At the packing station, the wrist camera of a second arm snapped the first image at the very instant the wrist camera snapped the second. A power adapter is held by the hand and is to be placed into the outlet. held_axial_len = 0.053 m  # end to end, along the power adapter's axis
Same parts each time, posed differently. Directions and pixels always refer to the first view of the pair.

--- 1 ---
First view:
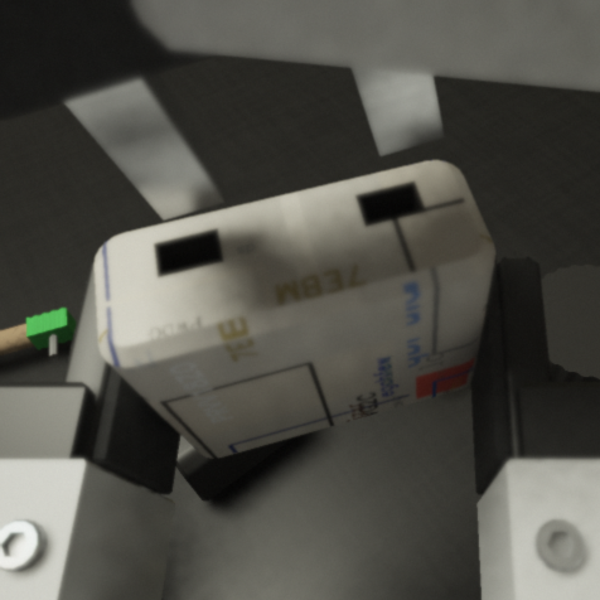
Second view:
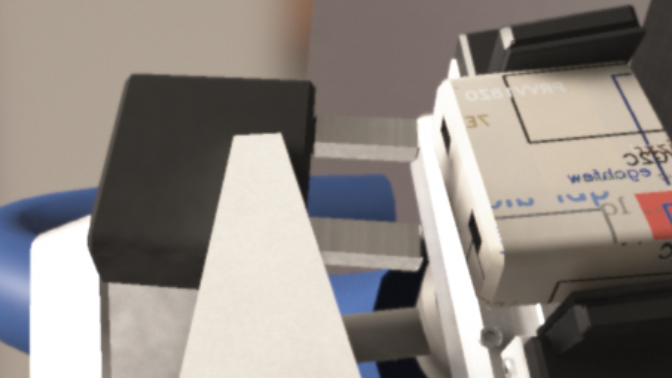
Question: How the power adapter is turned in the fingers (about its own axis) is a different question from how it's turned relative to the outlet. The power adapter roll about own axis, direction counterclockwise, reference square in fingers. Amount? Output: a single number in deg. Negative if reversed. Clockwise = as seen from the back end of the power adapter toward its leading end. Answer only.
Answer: 0
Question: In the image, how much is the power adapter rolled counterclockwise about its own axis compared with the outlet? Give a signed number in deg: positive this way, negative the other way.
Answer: -4
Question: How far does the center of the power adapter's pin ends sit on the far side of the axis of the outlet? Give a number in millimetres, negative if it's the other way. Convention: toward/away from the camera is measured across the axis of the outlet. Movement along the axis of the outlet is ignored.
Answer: 1.2
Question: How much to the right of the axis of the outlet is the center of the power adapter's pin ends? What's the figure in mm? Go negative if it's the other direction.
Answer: 2.5
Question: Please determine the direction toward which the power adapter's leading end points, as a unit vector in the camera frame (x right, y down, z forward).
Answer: [0.19, 0.49, 0.85]

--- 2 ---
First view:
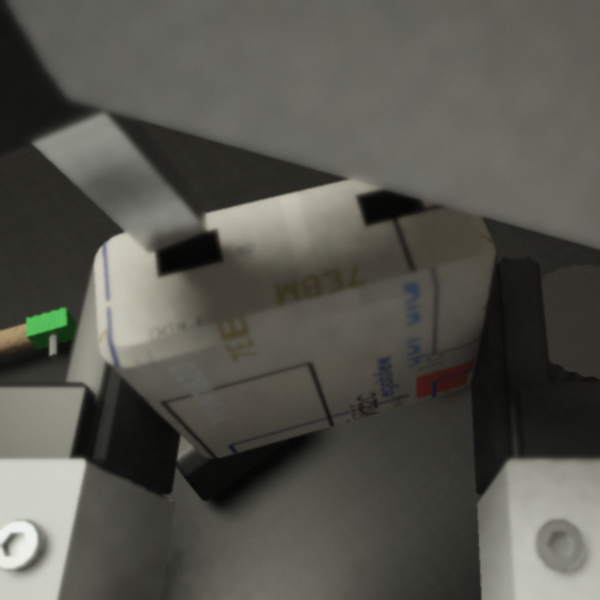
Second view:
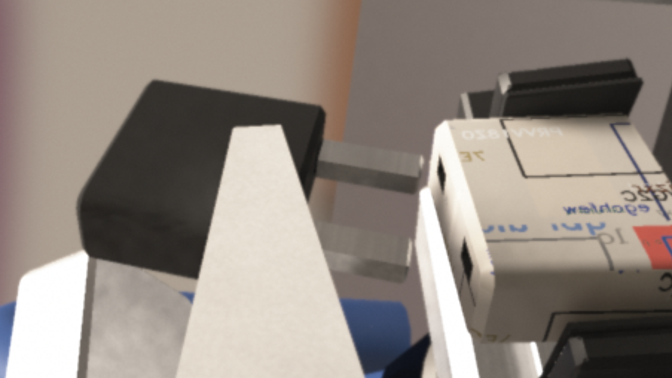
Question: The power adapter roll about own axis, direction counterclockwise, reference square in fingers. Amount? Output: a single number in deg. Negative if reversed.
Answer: 14
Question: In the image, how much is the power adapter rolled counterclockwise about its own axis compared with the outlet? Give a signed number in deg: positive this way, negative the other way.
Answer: -1
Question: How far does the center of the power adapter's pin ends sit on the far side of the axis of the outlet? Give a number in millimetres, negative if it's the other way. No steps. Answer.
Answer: 0.0
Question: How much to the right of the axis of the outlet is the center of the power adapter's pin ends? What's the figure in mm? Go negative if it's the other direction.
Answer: 0.0
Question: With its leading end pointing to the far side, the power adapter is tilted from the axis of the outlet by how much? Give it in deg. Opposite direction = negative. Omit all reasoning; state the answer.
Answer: -5
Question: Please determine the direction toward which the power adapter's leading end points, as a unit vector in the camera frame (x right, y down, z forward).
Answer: [0.26, 0.50, 0.82]

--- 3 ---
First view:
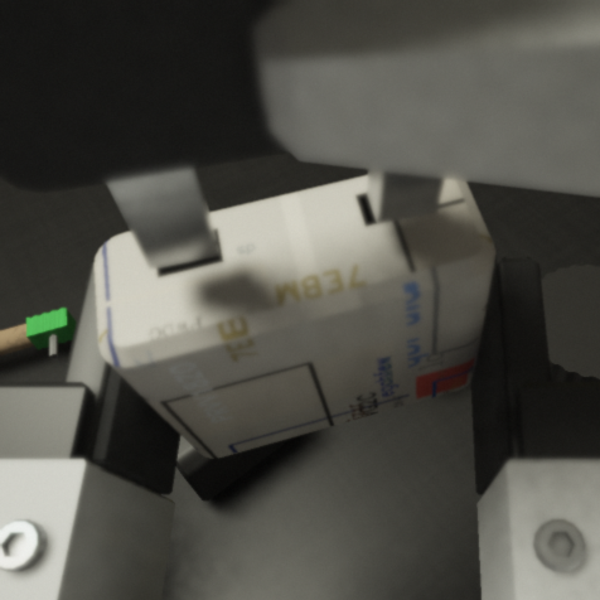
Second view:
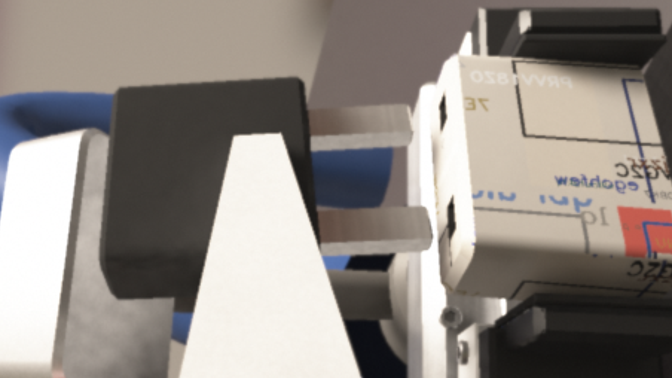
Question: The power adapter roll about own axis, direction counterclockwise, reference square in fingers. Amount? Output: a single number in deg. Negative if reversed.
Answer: 0
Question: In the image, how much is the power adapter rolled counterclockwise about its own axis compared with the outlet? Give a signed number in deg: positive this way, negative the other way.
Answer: 1
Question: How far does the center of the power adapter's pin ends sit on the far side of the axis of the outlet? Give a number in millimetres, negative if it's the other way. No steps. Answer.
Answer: -2.9
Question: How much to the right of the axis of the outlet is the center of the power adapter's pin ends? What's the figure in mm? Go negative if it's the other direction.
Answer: 0.5
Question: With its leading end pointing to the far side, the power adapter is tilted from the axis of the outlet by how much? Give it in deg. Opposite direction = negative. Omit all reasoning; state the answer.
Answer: 4
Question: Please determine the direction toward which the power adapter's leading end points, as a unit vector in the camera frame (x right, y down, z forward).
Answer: [-0.10, 0.46, 0.88]
